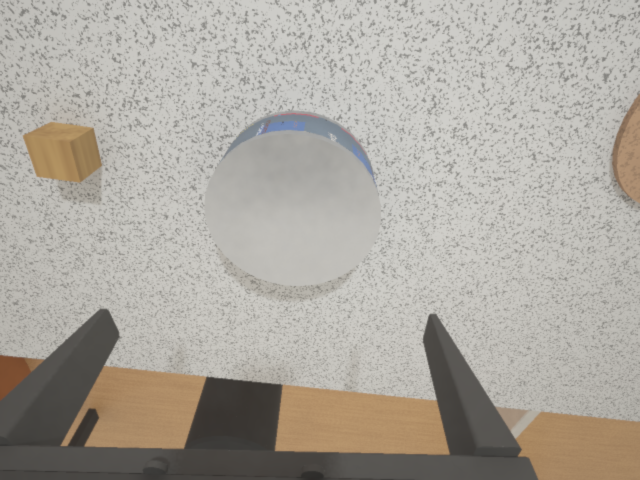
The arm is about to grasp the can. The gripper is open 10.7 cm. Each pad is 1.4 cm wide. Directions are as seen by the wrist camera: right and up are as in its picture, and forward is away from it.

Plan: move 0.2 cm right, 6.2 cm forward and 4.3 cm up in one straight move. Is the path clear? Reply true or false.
true
